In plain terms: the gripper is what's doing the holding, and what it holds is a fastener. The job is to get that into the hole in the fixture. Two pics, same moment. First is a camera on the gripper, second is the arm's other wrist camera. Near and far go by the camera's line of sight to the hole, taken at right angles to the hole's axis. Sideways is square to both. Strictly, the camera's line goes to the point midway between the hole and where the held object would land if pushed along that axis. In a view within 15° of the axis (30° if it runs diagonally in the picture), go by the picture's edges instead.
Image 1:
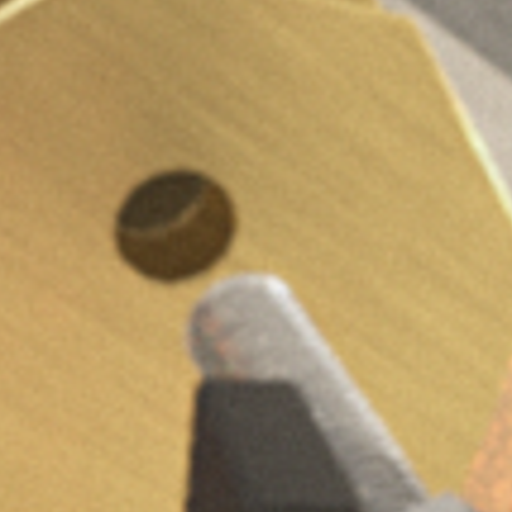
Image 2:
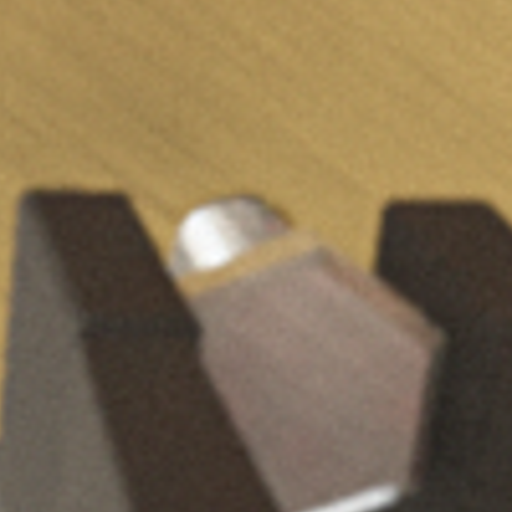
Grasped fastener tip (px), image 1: (238, 324)
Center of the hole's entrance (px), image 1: (175, 229)
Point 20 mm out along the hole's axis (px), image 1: (212, 295)
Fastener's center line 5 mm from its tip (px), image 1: (254, 349)
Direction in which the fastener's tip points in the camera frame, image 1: [-0.19, -0.54, 0.82]
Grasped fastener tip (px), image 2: (234, 259)
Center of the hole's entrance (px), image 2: (238, 256)
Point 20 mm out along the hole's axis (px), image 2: (280, 324)
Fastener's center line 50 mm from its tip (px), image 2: (289, 381)
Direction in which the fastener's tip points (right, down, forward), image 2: [0.15, -0.17, 0.97]
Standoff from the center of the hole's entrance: 15.5 mm
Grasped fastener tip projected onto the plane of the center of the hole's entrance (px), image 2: (204, 211)
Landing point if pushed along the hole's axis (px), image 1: (209, 271)
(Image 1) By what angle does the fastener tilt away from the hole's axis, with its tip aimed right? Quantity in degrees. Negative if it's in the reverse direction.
-1.8
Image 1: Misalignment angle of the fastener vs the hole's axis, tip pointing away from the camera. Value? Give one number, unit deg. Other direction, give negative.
-10.8
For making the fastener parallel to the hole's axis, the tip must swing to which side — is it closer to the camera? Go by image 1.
No
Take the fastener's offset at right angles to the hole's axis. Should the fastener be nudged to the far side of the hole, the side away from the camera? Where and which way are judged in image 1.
No
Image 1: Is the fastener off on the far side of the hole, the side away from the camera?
Yes
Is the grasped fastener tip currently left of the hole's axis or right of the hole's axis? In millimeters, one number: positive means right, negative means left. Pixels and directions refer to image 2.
-0.5
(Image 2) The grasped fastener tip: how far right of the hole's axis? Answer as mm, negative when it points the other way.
-0.5
